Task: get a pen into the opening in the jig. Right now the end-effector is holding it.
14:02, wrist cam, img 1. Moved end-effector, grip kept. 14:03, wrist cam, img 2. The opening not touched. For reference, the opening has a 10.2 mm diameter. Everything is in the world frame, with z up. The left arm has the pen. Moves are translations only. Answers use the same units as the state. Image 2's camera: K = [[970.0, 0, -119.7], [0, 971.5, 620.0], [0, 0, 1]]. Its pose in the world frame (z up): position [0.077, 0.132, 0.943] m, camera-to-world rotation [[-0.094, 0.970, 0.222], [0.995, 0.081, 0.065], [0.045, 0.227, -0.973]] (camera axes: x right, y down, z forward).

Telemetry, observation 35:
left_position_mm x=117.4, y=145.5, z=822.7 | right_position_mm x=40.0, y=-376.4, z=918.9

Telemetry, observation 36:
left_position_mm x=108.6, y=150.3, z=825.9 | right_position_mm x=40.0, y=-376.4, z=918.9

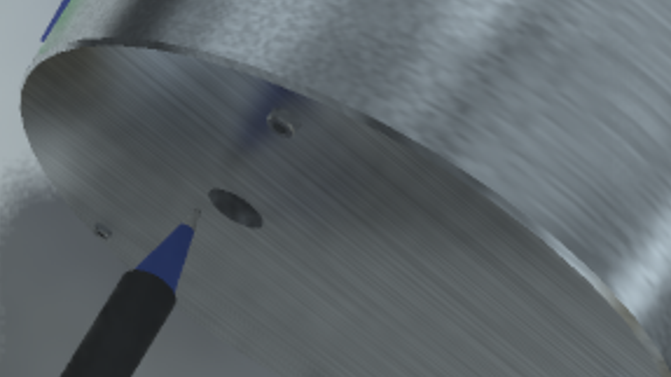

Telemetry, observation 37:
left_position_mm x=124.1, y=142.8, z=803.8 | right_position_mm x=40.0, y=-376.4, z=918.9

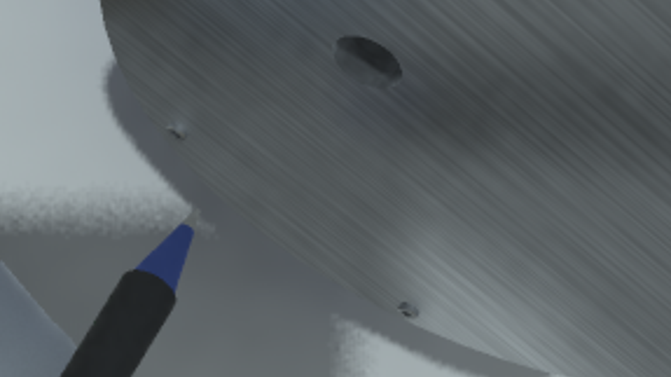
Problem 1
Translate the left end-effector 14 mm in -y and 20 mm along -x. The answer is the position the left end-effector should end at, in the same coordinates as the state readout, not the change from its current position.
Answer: x=104.1, y=128.8, z=803.8
